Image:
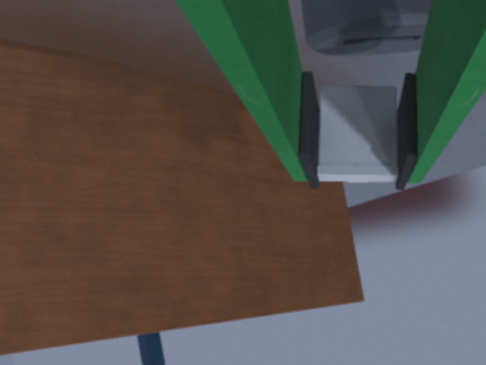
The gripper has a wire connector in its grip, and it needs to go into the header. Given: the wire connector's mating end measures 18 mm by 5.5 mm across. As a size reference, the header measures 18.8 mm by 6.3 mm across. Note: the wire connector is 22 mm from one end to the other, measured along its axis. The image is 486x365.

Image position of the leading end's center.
(358,89)

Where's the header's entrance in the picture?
(382,39)

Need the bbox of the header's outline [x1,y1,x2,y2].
[342, 35, 423, 44]

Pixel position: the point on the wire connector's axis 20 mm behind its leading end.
(357,167)

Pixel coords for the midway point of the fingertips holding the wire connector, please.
(357,153)

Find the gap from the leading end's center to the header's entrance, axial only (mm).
12.0 mm

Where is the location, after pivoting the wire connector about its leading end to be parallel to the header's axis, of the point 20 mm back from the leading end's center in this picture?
(367,170)

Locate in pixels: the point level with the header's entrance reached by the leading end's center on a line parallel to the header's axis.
(353,42)

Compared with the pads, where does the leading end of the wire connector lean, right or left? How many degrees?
0°

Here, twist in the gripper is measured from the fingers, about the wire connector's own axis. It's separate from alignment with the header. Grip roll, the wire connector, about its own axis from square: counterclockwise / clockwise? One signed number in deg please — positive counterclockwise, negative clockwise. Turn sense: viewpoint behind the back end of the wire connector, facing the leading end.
0

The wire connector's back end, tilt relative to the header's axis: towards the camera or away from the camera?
Towards

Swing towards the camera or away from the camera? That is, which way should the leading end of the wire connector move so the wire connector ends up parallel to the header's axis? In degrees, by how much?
Towards, 20°

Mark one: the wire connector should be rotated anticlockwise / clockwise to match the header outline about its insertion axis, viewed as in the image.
clockwise

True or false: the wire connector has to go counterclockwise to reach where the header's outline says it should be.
False.

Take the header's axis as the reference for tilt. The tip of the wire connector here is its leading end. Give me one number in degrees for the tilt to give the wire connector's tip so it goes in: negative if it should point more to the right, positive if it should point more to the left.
+6°

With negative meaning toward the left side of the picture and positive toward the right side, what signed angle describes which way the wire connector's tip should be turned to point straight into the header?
-6°

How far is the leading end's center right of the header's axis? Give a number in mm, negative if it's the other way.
-7.1

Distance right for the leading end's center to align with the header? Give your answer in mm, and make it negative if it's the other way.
7.1
